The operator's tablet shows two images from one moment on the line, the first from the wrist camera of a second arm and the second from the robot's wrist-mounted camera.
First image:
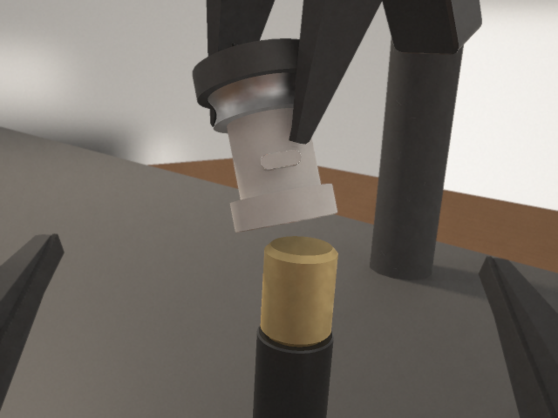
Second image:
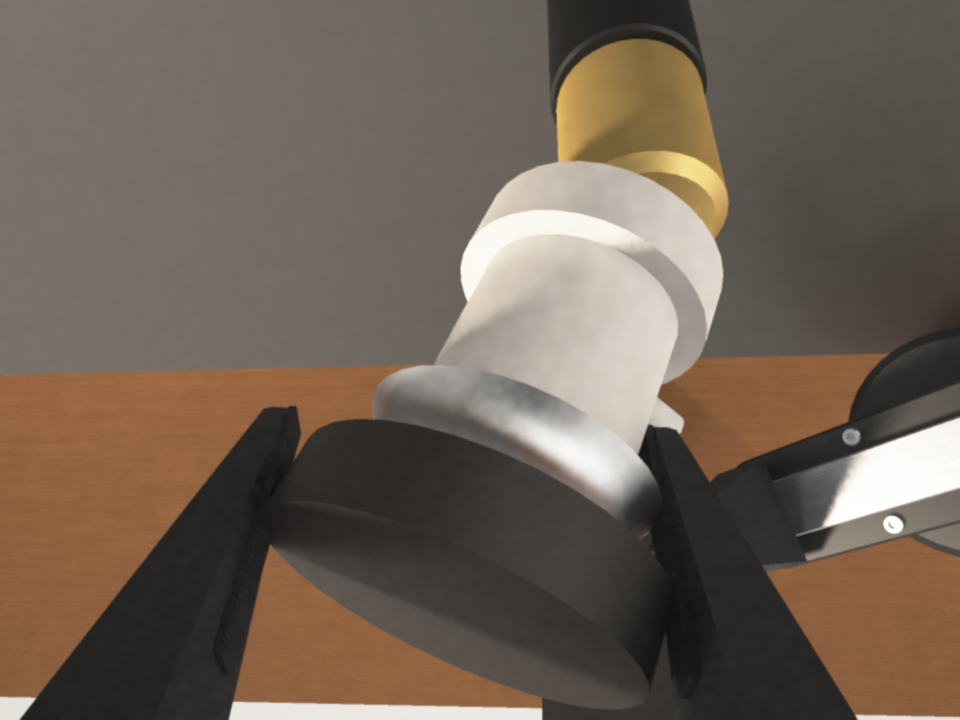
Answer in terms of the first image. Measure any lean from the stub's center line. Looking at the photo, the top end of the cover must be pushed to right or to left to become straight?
right
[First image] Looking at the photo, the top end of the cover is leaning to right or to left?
left
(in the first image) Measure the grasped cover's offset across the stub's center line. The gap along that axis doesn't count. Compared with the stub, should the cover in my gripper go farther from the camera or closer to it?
It should go closer to the camera.
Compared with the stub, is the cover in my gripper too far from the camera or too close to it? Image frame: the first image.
It's too far from the camera.
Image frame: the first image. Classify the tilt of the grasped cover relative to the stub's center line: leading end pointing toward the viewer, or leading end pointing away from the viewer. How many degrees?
Toward, 14°
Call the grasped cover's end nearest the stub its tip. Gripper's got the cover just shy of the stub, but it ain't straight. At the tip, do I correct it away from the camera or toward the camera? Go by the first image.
Away
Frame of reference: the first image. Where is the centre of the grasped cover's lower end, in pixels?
[286, 223]
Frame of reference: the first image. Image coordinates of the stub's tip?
[301, 245]
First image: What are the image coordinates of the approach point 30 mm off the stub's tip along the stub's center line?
[307, 156]
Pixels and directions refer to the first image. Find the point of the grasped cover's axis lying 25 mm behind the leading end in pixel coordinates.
[272, 151]
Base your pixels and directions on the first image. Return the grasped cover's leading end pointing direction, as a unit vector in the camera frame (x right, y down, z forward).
[0.19, 0.98, -0.02]
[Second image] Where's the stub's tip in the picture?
[644, 226]
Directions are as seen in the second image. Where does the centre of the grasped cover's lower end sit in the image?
[599, 260]
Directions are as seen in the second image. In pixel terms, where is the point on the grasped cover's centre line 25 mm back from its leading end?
[540, 393]
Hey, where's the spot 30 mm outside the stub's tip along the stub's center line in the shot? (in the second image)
[666, 394]
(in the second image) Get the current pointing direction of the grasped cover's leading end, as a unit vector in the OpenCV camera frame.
[0.38, -0.76, 0.53]
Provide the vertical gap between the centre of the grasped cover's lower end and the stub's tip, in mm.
6.2 mm
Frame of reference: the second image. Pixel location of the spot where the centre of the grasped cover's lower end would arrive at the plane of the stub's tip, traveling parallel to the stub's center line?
[596, 230]
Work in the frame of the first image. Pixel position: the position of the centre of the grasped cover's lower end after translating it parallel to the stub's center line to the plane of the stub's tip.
[285, 240]
